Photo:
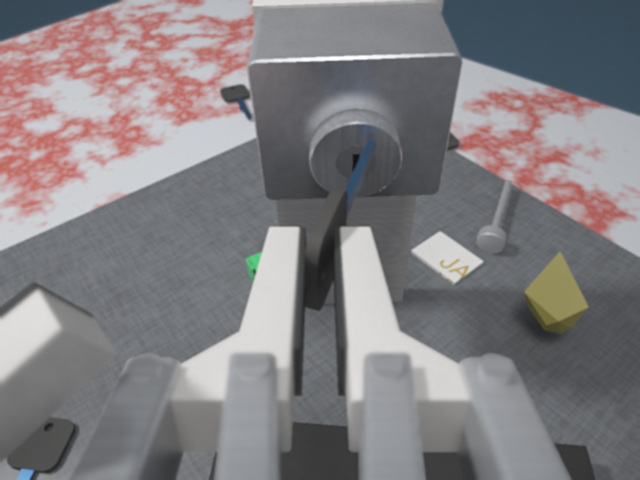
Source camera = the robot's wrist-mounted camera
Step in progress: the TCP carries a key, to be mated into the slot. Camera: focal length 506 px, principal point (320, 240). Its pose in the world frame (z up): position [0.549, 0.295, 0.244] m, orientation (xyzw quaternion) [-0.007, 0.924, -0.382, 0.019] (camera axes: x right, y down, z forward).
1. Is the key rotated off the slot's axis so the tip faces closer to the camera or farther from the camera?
Farther
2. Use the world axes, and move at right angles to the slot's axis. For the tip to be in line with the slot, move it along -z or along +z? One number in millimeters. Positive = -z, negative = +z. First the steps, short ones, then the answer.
Move right ≈ -5.6 mm, along [-0.99, -0.04, 0.14]
Move farther from the camera ≈ 7.0 mm, along [-0.14, -0.01, -0.99]
z: -5.6 × 0.14 + 7.0 × -0.99 = -7.7 mm
=> 7.7
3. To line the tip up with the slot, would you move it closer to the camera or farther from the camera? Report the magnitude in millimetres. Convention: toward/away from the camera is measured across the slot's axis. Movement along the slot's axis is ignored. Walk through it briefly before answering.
Tip at (373, 143), slot at (355, 162)
Gap along the axis ≈ 1.7 mm
Pushed straight in, it lands at (372, 140)
Its miss has a component of 19.8 px closer to the camera
Scale that way ≈ 2.84 px/mm
Offset = 19.8 / 2.84 = 7.0 mm
=> 7.0 mm farther
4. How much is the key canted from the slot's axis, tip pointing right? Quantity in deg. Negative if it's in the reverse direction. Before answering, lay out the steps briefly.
Tip at (373, 143)
50 mm back along its center line: (318, 268)
If it were straight, that would be at (393, 278)
The difference has a component of 73.2 px left
At about 4.68 px/mm, that's 73.2 / 4.68 = 15.6 mm
Its tail end leans asin(15.6 / 50) = 18° that way, so its tip points right
=> 18
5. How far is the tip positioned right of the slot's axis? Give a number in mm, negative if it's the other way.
5.6
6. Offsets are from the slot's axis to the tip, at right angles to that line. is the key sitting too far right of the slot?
yes
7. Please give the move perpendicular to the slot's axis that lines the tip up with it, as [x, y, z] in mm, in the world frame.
[4.6, 0.2, -7.7]
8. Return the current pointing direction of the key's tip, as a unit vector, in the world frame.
[-0.28, -0.96, -0.02]
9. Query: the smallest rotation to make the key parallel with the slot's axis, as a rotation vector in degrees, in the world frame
[-1, 0, 19]
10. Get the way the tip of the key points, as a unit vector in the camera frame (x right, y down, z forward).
[0.31, -0.67, 0.68]
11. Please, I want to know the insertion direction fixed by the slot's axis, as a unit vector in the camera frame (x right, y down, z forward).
[-0.01, -0.71, 0.71]
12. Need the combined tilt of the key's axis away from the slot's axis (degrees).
19
